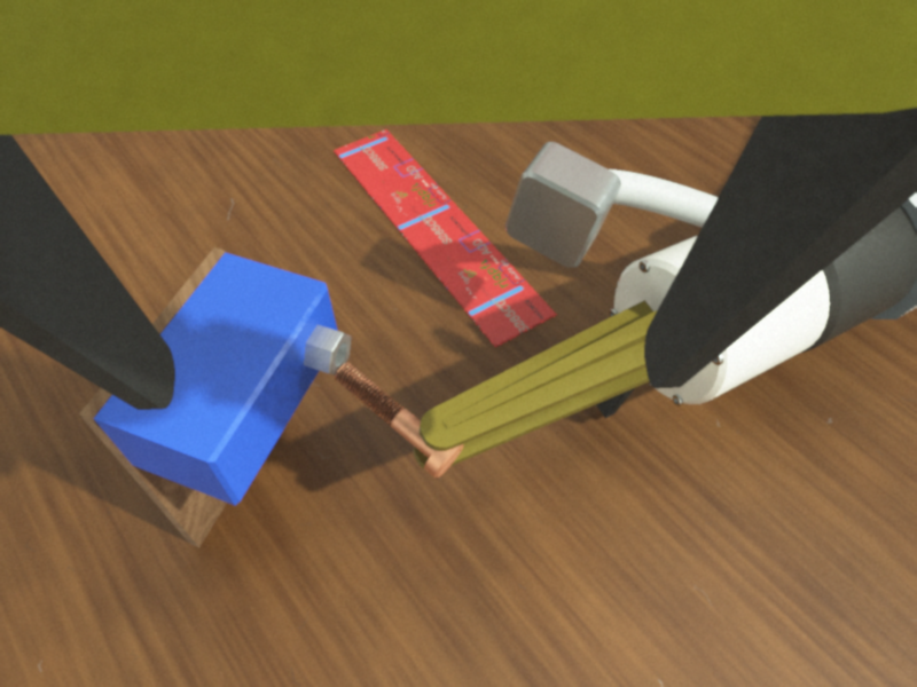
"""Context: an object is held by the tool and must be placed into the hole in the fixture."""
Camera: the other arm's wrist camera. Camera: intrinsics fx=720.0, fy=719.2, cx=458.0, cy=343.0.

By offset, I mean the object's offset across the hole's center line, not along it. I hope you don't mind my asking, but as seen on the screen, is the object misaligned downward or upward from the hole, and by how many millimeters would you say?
Downward, 5.2 mm
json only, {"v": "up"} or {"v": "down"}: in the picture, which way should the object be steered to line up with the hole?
{"v": "up"}
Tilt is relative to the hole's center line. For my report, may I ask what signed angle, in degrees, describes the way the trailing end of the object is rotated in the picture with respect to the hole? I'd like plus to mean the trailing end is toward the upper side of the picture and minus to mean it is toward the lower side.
-20.2°
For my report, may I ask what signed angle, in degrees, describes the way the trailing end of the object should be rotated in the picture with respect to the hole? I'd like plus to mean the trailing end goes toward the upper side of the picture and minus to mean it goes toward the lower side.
+20.2°
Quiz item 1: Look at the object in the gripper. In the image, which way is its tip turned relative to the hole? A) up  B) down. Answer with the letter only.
A
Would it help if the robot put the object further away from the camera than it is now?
No
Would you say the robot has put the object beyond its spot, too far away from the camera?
Yes
